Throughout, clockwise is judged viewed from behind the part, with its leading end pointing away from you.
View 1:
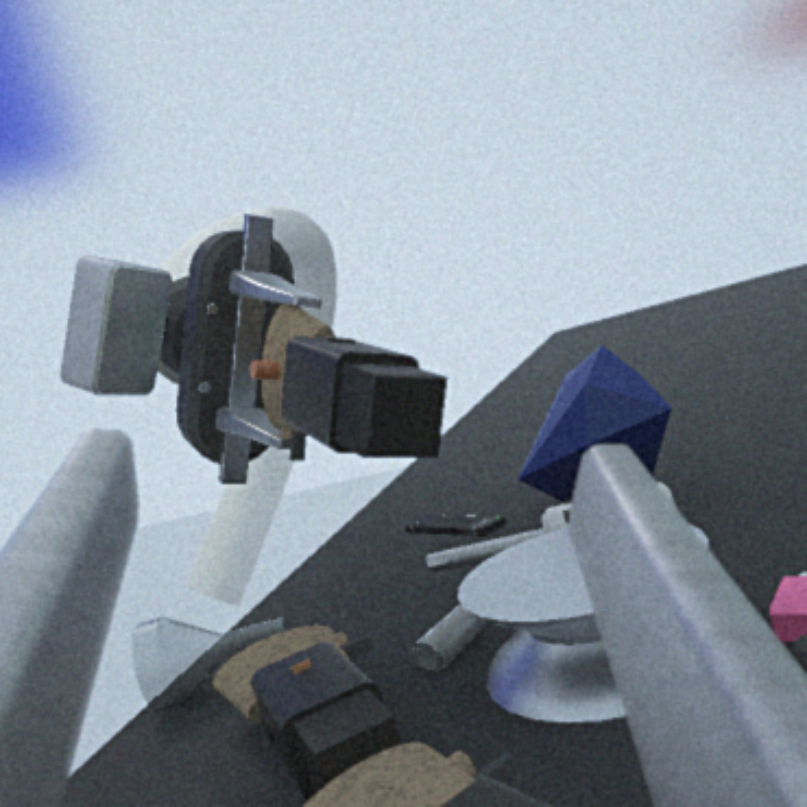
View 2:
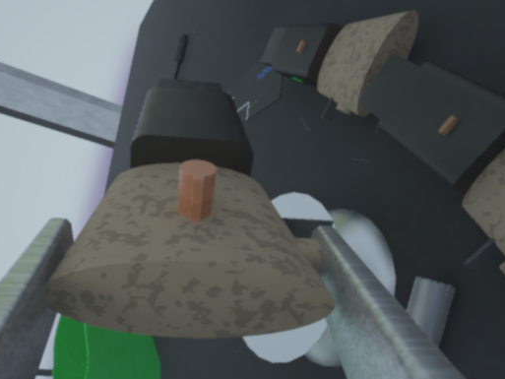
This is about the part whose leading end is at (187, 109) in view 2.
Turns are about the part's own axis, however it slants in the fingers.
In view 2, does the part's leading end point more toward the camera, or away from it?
away

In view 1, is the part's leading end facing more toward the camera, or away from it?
toward
